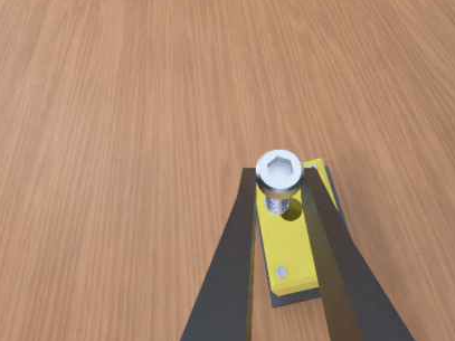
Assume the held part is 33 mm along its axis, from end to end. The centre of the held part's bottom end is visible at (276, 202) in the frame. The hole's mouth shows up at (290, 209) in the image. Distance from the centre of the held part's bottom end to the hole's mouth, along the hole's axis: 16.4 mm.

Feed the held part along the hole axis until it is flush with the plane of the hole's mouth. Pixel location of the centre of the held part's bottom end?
(282, 215)
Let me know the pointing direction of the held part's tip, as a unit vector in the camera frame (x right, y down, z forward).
[0.00, 0.56, 0.83]
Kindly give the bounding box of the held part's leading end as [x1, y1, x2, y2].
[264, 191, 288, 214]
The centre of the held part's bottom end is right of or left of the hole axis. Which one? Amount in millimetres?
4.3 mm left
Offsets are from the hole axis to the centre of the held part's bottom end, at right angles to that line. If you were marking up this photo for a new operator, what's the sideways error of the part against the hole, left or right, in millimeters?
Left, 4.3 mm
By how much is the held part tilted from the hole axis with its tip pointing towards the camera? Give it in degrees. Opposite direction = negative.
-4
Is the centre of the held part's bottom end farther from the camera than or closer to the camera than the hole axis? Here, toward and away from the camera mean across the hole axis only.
Closer
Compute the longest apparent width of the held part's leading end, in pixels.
24
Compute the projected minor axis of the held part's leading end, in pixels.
23
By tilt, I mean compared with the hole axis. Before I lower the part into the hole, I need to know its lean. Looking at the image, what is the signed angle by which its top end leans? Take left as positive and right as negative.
-10°
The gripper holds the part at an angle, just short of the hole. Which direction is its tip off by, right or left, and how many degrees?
Left, 10 degrees
